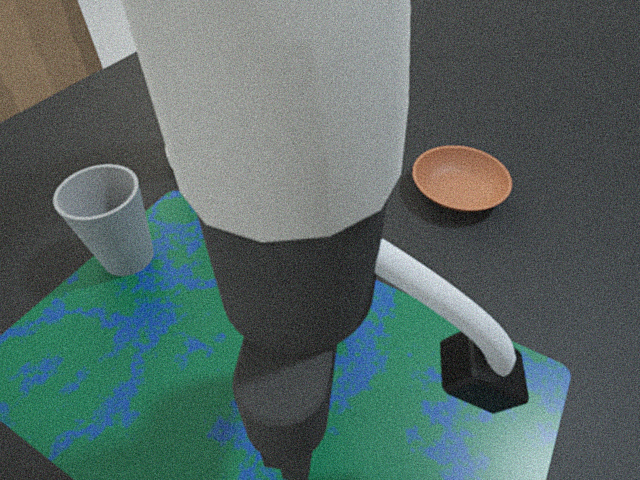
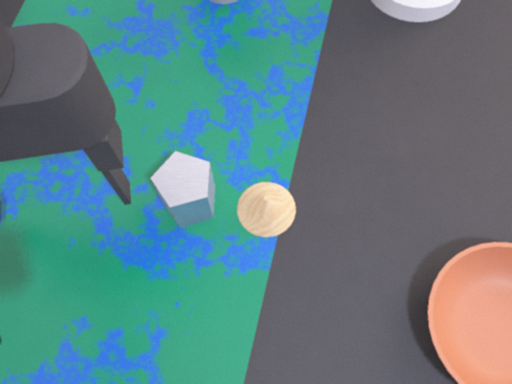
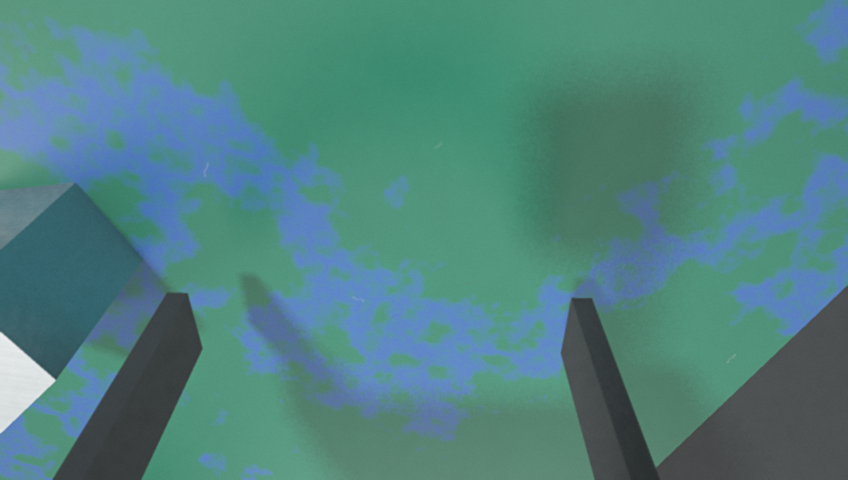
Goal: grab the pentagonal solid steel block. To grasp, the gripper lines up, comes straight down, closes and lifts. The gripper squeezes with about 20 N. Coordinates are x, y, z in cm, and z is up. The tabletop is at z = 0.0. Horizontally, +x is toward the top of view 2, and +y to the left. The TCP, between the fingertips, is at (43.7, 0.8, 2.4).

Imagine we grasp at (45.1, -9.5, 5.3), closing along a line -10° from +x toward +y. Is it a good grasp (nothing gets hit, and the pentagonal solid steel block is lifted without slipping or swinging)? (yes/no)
no
